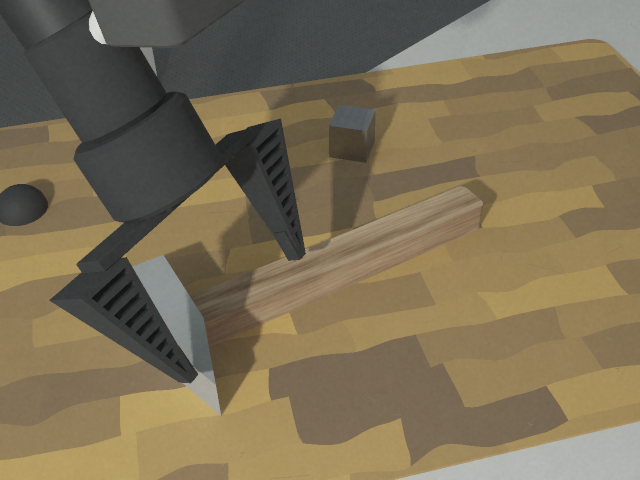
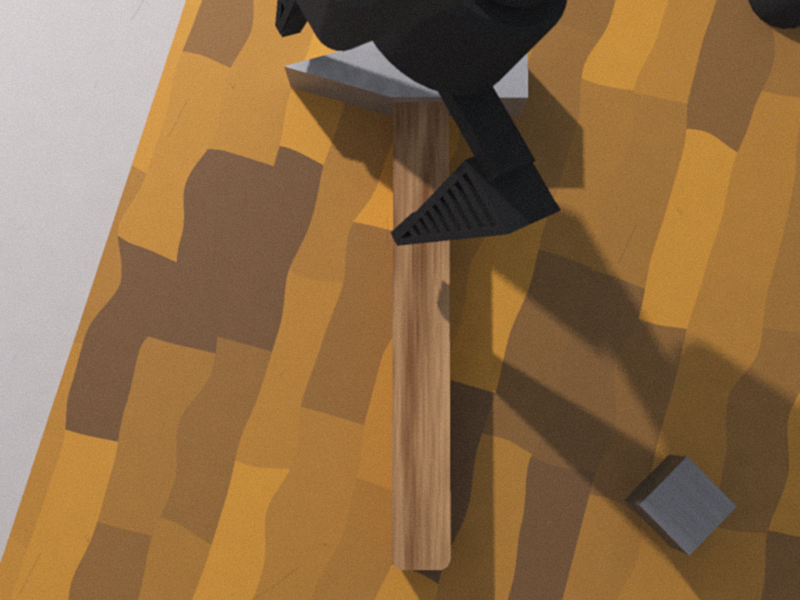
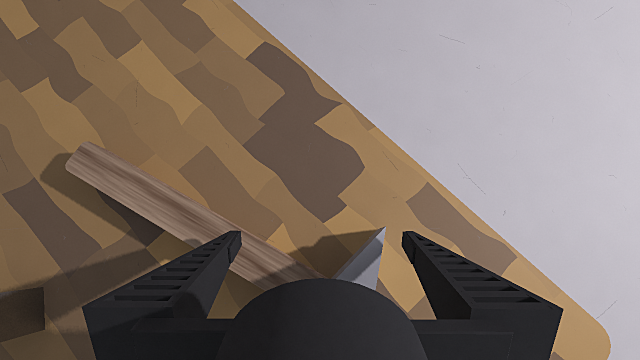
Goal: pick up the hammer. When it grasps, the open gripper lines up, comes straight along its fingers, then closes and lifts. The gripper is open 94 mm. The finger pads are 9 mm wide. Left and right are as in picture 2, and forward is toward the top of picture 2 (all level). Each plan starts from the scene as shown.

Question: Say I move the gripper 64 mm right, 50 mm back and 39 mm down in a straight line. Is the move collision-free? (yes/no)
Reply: no

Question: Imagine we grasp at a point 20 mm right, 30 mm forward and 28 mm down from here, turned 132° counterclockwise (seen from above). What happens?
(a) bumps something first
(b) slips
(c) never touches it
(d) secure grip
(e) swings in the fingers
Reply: d

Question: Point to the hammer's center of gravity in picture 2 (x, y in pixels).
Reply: (428, 105)
